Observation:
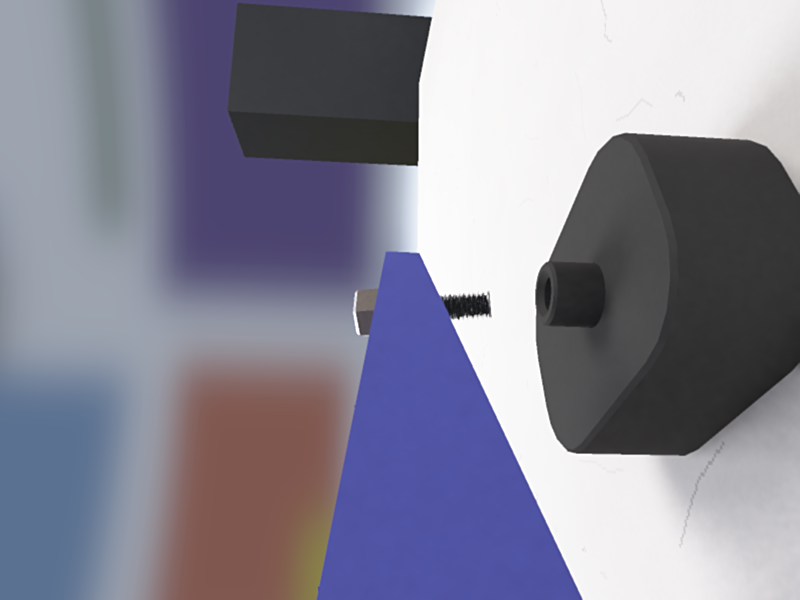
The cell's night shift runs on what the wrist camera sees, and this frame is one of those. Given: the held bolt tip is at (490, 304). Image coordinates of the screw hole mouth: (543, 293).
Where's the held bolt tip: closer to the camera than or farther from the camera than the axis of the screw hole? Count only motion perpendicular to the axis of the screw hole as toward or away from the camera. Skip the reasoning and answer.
closer
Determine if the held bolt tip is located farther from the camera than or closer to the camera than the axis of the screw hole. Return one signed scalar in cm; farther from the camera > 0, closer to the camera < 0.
-0.18
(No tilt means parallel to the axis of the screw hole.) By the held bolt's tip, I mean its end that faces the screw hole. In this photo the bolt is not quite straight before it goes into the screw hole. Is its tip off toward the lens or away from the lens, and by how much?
Toward the lens, 14°
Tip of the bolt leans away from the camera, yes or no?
No
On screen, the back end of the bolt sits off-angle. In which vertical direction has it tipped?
Down
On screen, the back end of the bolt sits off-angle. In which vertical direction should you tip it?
Up
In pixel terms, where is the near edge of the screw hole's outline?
(549, 293)
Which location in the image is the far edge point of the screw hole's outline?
(538, 293)
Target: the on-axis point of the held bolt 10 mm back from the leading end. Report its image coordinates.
(417, 309)
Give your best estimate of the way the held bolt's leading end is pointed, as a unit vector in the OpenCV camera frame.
[0.98, -0.07, -0.16]
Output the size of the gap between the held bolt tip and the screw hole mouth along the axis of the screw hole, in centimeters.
0.78
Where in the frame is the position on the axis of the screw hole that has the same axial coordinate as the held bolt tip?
(488, 291)
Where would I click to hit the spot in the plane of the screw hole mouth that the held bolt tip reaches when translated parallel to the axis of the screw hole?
(547, 306)
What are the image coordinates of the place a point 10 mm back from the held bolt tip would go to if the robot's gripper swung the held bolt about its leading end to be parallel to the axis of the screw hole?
(416, 301)
